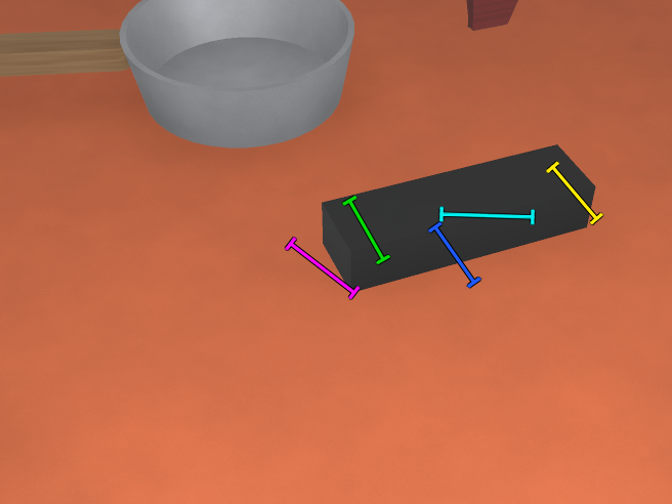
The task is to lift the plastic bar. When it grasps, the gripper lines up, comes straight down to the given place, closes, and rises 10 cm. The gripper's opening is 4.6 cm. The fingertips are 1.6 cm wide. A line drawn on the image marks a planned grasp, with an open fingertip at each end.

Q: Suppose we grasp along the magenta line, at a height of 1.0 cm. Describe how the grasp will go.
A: A finger catches its edge, and pushes it aside.
